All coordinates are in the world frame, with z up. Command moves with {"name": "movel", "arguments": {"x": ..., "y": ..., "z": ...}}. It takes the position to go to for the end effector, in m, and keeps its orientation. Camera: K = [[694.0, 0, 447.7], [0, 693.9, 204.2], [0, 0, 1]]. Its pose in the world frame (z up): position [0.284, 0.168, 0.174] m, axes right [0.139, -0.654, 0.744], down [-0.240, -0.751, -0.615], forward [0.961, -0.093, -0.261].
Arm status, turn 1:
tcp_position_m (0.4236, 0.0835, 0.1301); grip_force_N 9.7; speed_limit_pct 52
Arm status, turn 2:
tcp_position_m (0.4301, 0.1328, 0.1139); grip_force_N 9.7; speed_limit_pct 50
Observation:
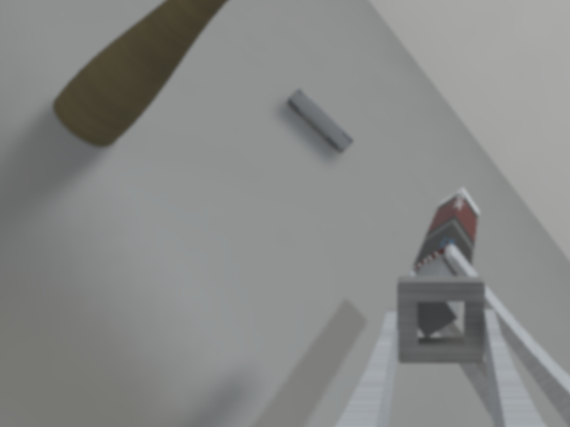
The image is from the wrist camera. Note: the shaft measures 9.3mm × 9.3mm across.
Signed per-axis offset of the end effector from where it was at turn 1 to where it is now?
(0.0065, 0.0493, -0.0162)
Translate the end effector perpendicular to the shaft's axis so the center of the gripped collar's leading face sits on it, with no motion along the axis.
{"name": "movel", "arguments": {"x": 0.4299, "y": 0.1343, "z": 0.1118}}
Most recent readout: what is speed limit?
50%
